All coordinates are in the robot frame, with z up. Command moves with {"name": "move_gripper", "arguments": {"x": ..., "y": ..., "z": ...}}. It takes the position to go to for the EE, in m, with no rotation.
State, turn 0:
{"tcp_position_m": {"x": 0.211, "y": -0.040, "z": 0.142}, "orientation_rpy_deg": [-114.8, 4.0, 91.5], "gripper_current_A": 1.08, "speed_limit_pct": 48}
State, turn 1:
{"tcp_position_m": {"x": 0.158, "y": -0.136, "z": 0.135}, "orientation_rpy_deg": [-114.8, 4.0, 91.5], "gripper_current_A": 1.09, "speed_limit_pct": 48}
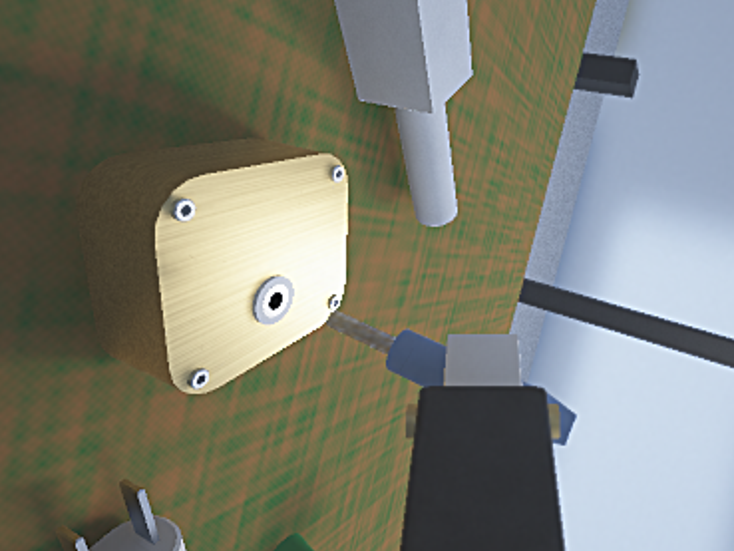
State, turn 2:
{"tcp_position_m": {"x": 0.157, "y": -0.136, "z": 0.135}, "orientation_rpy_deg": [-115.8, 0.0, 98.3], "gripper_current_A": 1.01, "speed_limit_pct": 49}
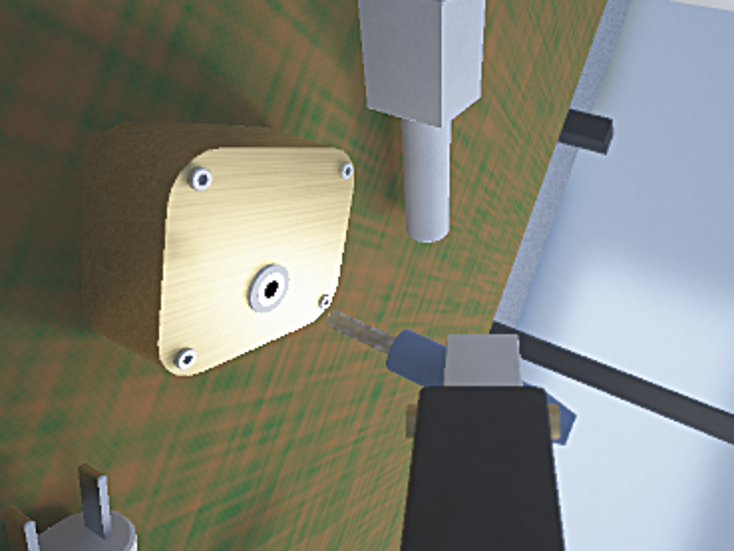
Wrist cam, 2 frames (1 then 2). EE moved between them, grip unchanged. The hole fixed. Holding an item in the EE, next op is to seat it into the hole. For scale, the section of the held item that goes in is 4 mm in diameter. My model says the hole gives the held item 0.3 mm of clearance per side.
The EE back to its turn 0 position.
{"name": "move_gripper", "arguments": {"x": 0.211, "y": -0.040, "z": 0.142}}
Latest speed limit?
49%
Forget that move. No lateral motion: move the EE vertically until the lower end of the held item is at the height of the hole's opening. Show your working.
Now at {"x": 0.157, "y": -0.136, "z": 0.135}
Move by {"x": 0.000, "y": 0.000, "z": -0.016}
x: 0.157 + 0.000 = 0.157
y: -0.136 + 0.000 = -0.136
z: 0.135 - 0.016 = 0.119
So: {"name": "move_gripper", "arguments": {"x": 0.157, "y": -0.136, "z": 0.119}}
